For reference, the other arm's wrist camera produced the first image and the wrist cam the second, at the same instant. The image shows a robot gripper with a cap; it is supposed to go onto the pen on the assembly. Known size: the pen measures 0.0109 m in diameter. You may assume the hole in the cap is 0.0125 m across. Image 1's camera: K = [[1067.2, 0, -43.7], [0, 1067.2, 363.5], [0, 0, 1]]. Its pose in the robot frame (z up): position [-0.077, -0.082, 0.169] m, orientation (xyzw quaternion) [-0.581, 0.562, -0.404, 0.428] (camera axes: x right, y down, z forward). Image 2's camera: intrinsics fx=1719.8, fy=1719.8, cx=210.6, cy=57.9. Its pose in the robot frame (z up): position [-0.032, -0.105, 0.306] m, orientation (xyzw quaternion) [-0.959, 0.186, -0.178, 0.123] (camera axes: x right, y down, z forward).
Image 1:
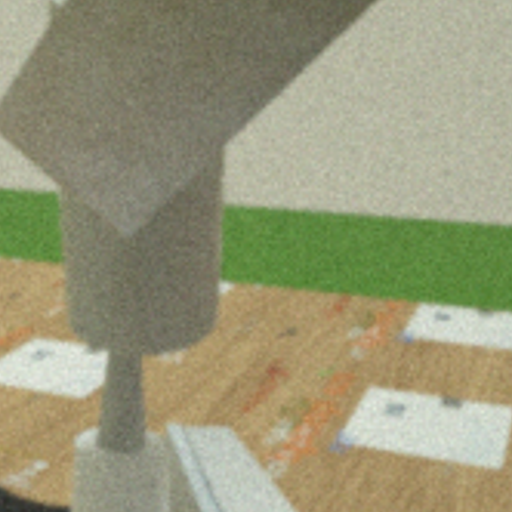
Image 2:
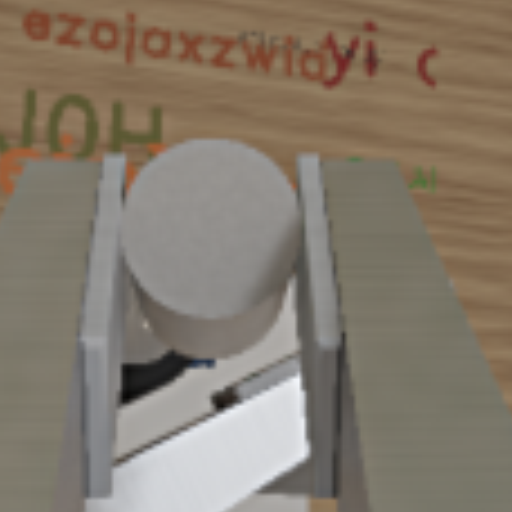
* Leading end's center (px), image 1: (141, 316)
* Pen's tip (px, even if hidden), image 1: (125, 343)
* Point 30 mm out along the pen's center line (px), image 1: (136, 38)
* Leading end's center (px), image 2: (211, 285)
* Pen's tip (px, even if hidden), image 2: (201, 274)
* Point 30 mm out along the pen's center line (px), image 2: (301, 211)
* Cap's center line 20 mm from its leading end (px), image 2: (211, 252)
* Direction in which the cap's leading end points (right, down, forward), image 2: [0.00, 0.27, 0.96]
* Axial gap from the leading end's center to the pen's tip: 3.1 mm
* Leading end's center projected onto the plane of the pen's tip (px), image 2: (202, 290)
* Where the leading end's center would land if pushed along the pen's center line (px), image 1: (140, 345)

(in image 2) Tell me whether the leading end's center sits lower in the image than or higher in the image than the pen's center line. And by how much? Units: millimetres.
1.6 mm lower

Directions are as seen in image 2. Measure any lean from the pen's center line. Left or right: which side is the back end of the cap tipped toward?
Left

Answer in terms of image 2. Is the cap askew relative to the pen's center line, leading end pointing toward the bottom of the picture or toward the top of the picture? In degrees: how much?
2° up

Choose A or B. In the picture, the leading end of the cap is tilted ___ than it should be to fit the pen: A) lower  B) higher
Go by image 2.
B
